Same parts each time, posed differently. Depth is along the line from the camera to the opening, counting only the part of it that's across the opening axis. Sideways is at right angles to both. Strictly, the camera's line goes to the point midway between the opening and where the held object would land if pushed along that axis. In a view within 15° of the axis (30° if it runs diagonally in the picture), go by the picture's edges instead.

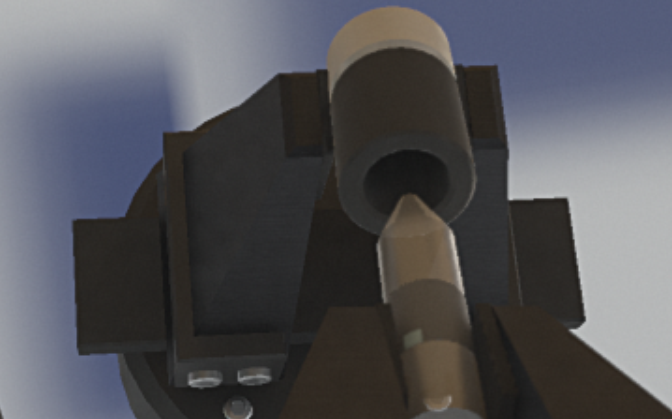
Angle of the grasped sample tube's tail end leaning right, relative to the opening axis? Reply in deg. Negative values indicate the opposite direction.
0.0
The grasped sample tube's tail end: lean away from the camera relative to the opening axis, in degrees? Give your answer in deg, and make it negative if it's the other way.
0.0
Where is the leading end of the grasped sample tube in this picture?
(409, 201)

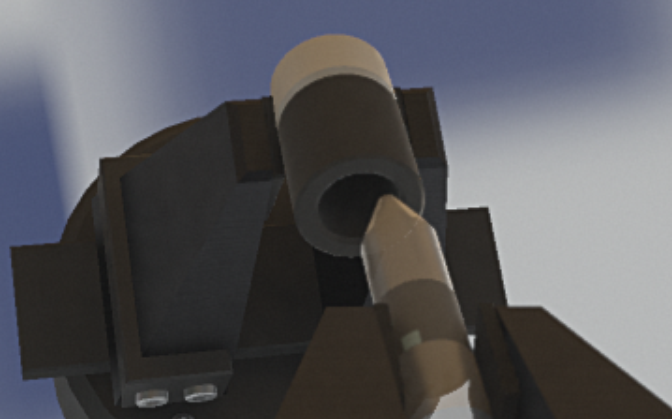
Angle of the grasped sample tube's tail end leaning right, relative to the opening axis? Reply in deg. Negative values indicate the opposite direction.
0.0
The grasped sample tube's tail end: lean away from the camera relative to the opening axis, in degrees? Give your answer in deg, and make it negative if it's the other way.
0.0
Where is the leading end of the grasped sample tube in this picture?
(387, 202)

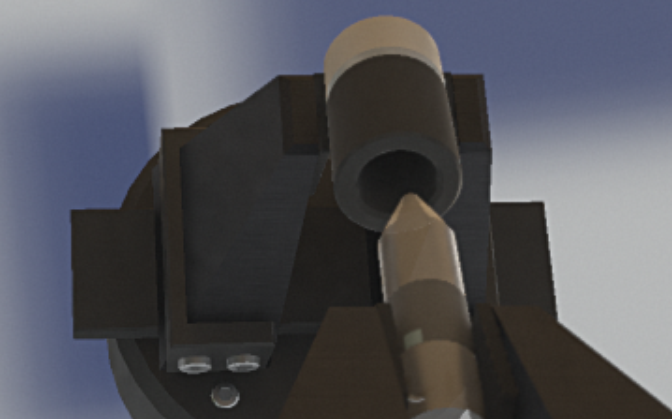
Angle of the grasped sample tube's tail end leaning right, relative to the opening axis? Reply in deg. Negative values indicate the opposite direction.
-0.2
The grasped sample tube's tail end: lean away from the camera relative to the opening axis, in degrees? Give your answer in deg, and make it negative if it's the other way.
0.0
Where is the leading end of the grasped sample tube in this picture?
(410, 201)

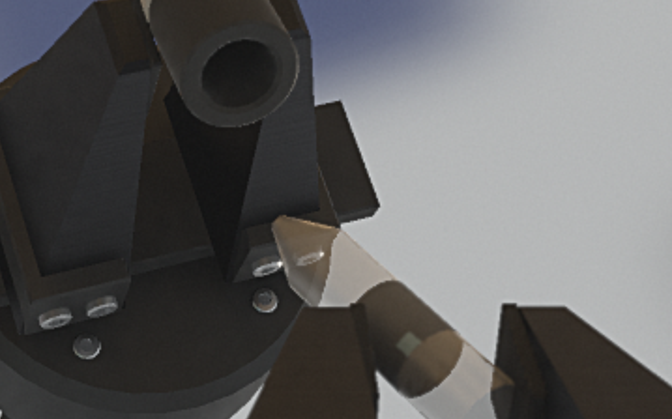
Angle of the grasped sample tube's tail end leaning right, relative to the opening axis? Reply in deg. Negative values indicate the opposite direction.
15.7
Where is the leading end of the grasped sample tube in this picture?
(279, 223)
